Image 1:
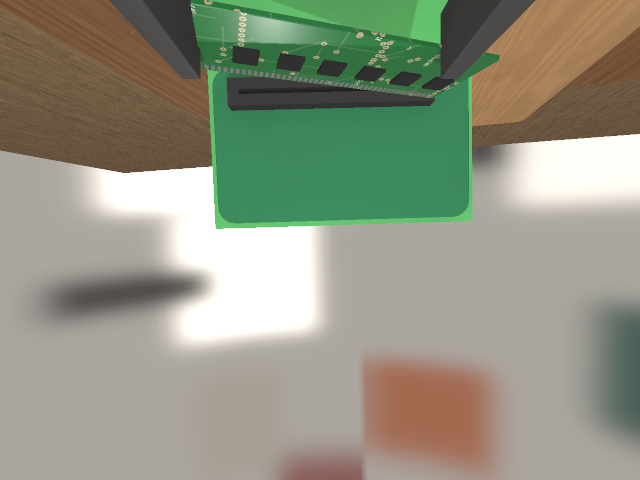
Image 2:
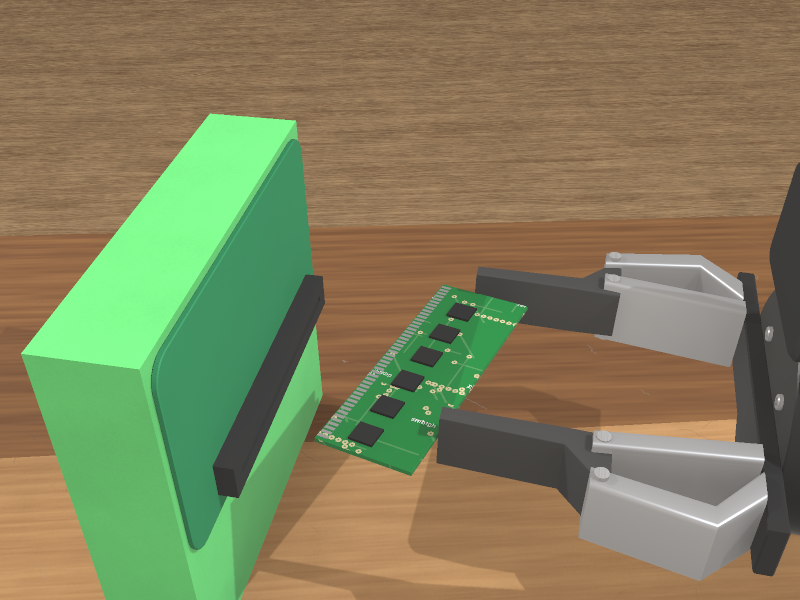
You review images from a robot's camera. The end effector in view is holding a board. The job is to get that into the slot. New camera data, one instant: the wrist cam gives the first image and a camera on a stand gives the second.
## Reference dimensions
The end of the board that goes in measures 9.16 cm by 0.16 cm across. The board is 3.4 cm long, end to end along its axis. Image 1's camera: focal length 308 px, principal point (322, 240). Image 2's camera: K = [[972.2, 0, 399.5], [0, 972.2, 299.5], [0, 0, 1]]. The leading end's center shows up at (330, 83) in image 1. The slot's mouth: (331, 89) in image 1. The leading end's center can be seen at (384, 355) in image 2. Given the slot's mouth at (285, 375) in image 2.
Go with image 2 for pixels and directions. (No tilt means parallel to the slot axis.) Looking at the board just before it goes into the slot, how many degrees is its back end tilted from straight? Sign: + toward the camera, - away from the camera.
+13°
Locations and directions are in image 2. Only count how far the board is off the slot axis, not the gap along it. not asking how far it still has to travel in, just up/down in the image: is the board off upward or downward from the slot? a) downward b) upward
b
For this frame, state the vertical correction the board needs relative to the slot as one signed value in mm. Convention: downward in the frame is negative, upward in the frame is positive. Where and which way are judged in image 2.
-12 mm
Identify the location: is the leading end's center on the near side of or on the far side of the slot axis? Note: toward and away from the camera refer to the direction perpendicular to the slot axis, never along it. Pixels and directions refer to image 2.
Near side
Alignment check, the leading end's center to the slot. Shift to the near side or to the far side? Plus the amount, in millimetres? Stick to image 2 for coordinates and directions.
7 mm to the far side
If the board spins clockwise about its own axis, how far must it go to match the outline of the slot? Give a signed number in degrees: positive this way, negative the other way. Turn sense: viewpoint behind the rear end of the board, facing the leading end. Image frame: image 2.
-1
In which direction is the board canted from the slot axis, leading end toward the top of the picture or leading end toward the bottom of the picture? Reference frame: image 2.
Up
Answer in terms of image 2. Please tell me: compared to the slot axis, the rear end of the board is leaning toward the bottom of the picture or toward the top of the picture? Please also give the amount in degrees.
9° down
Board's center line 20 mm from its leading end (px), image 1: (349, 58)
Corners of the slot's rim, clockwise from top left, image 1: (241, 88), (420, 84), (420, 89), (241, 93)
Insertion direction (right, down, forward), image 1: [-0.02, -0.06, 1.00]
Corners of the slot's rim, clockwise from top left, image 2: (318, 297), (319, 302), (244, 470), (243, 465)
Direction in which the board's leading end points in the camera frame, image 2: [-0.88, -0.24, 0.40]
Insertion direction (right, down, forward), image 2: [-0.98, -0.11, 0.18]
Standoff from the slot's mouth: 36 mm
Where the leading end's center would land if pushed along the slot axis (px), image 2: (283, 342)
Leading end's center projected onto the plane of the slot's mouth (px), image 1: (327, 116)
